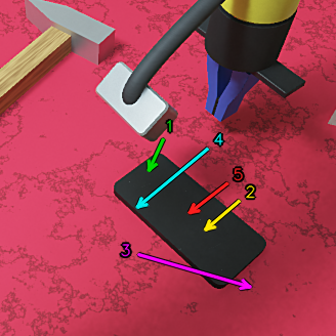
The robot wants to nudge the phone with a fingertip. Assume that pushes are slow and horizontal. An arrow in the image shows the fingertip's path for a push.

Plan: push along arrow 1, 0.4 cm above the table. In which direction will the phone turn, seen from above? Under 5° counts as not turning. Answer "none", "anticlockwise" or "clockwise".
anticlockwise

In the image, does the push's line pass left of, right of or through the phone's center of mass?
Left of it

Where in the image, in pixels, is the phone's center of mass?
(186, 215)

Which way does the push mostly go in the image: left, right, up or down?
down
